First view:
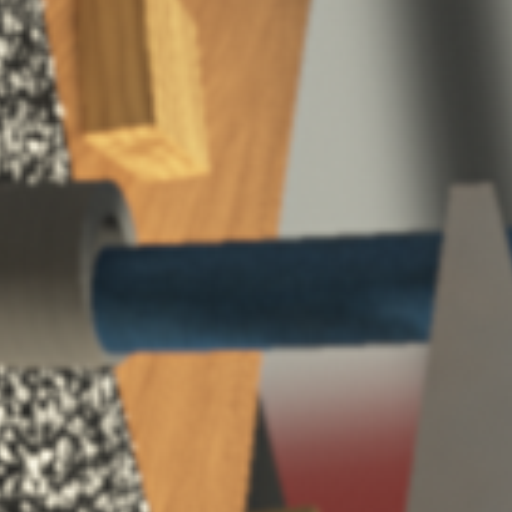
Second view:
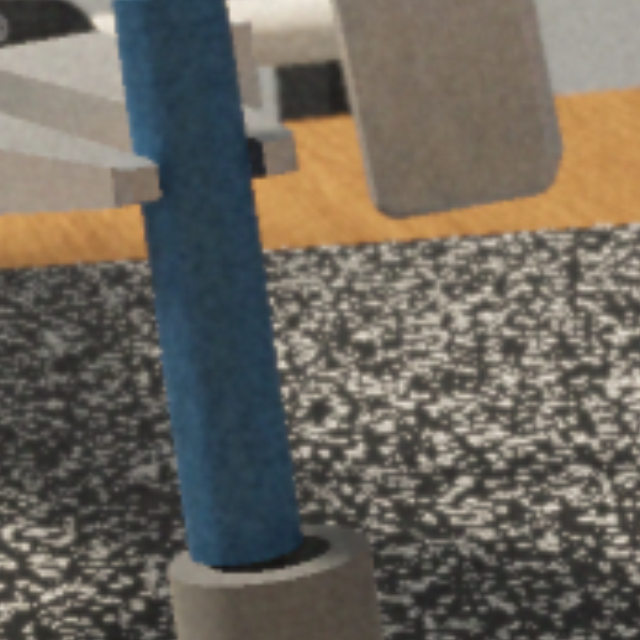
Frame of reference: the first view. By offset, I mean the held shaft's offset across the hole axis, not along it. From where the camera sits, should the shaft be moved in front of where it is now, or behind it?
behind

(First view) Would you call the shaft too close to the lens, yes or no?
Yes

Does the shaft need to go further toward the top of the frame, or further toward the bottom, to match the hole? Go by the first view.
Further toward the top

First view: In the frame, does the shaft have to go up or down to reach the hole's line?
It has to go up in the frame.

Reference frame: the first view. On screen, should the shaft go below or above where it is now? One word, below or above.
above
